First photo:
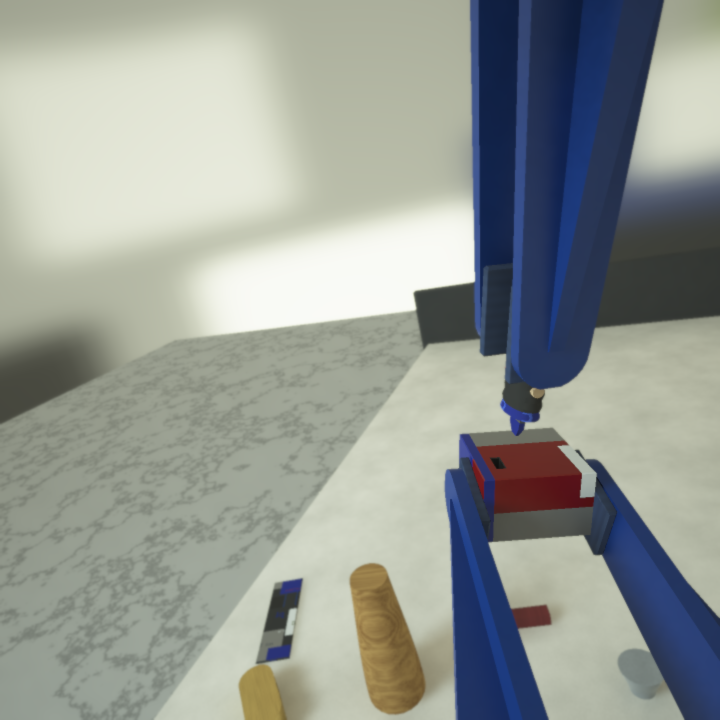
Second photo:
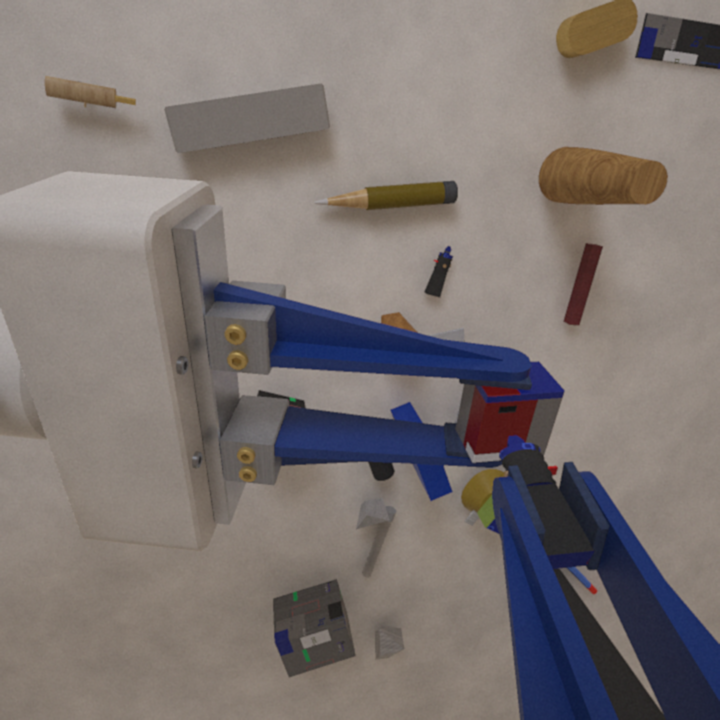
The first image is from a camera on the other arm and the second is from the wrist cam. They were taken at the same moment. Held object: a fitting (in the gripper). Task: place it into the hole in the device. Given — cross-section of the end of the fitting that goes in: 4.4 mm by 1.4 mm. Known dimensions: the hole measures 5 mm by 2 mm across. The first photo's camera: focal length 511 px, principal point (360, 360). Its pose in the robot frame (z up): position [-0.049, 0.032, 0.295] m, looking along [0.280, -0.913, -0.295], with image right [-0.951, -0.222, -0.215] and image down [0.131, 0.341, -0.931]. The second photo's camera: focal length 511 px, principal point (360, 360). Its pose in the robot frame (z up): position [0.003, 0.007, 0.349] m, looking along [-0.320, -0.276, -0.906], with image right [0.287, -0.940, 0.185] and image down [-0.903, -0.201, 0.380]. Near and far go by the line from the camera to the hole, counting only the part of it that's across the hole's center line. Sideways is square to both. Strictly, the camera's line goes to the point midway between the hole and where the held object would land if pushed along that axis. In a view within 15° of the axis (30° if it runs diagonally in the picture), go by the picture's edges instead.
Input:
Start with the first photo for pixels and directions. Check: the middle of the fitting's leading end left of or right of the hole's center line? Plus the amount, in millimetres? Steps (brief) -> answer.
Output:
Tip at (514, 433), hole at (498, 463)
Gap along the axis ≈ 7.9 mm
Pushed straight in, it lands at (513, 464)
Its miss has a component of 15.7 px right
Scale that way ≈ 4.57 px/mm
Offset = 15.7 / 4.57 = 3.4 mm
So: Right, 3.4 mm
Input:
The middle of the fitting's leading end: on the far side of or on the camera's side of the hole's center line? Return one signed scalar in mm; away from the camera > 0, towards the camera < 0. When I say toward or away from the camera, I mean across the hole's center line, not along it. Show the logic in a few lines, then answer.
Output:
The first photo: tip at (514, 433), hole at (498, 463)
The second photo: tip at (512, 436), hole at (507, 409)
Let g be the gap along the axis, d the offset away from the first photo's camera, and s the offset to the right in the first photo
s ≈ 3.4 mm
In the first photo it looks 6.7 mm out along the axis: 0.88 g + 0.48 d - 0.01 s = 6.7
In the second photo it looks -3.0 mm across the axis (right is positive): 0.56 d - 0.83 s = -3.0
Solving: g = 7.8 mm, d = -0.3 mm
So: -0.3
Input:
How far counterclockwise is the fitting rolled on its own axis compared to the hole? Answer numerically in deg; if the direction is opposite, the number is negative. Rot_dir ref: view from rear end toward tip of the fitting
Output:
+7
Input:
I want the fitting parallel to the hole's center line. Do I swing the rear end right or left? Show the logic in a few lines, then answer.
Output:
Tip at (514, 433)
10 mm back along its center line: (523, 393)
If it were straight, that would be at (516, 391)
The difference has a component of 6.3 px right
At about 4.85 px/mm, that's 6.3 / 4.85 = 1.3 mm
Its rear end leans asin(1.3 / 10) = 7° that way, so its tip points left
So: Left
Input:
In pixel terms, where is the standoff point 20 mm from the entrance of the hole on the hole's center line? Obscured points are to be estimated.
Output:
(500, 381)
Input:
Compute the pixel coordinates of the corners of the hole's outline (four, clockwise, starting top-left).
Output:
(490, 458), (498, 457), (505, 468), (497, 468)
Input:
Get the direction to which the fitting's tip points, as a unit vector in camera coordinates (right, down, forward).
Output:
[-0.06, 0.92, 0.38]
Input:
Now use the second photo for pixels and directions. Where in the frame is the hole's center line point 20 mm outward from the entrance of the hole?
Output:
(540, 458)
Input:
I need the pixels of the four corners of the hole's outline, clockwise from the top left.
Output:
(500, 407), (516, 406), (515, 411), (498, 412)
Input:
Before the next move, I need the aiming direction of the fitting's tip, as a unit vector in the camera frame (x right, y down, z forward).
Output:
[-0.08, -0.62, 0.78]
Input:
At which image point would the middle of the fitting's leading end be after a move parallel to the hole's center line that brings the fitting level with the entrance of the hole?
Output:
(501, 418)
